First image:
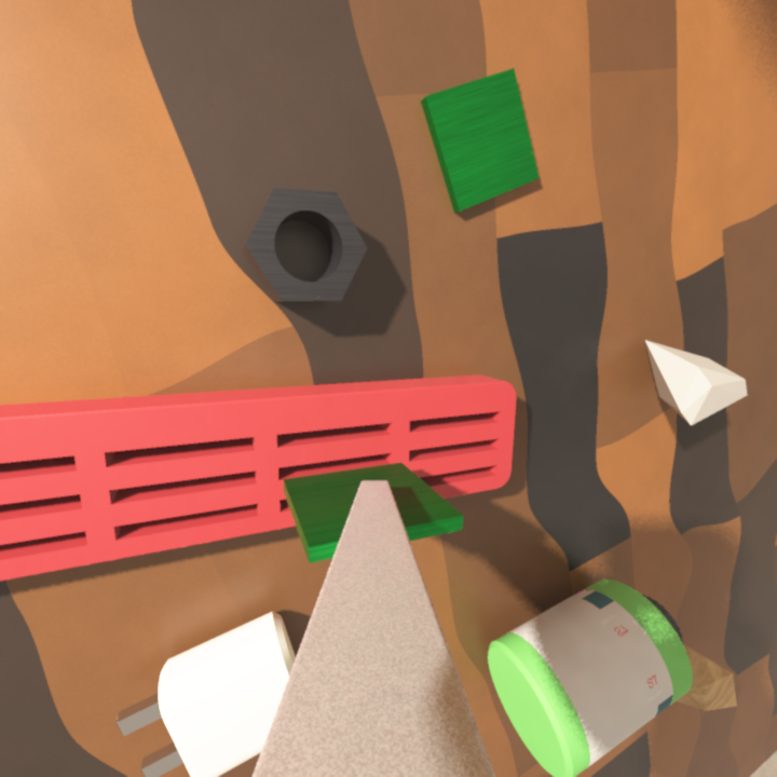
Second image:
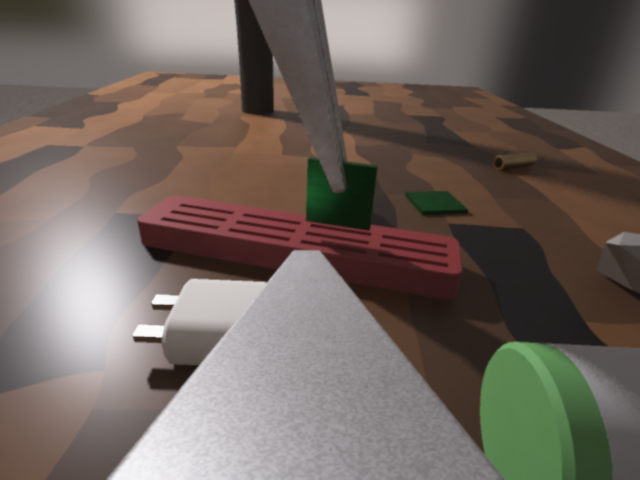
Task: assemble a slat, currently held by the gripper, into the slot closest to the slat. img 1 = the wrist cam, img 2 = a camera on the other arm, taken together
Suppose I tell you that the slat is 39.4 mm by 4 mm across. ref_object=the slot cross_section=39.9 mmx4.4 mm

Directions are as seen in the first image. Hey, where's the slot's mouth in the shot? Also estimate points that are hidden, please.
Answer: (337, 466)
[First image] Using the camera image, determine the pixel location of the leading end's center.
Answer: (345, 475)
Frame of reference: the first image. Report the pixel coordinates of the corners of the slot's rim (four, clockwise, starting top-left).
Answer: (278, 467), (391, 452), (391, 464), (278, 480)
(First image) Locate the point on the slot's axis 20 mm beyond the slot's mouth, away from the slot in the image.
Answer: (355, 489)
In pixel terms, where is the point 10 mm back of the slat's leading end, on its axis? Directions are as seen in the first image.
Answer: (354, 488)
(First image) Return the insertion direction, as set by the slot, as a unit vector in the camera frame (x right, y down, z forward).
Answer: [-0.38, -0.19, 0.91]
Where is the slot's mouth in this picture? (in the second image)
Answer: (336, 237)
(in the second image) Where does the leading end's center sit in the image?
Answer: (337, 224)
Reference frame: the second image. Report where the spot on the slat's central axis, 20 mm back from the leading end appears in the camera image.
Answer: (340, 194)
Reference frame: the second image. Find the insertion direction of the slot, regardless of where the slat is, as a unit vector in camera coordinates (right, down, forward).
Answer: [-0.05, 0.87, 0.49]
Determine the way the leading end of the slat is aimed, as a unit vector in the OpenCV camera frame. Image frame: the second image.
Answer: [-0.04, 0.87, 0.49]
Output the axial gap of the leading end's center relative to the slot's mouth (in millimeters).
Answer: 9.0
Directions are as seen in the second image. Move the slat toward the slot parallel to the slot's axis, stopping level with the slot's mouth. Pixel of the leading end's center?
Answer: (336, 237)
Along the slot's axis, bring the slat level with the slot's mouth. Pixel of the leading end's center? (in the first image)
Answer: (338, 466)
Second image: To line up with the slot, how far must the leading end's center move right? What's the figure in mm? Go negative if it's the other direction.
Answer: 0.0
